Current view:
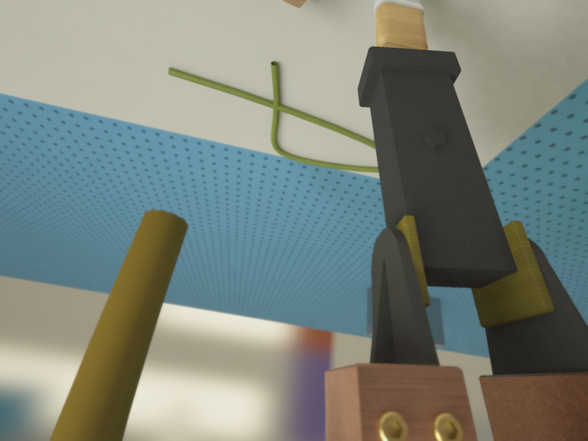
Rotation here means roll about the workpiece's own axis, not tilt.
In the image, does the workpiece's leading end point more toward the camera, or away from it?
Away
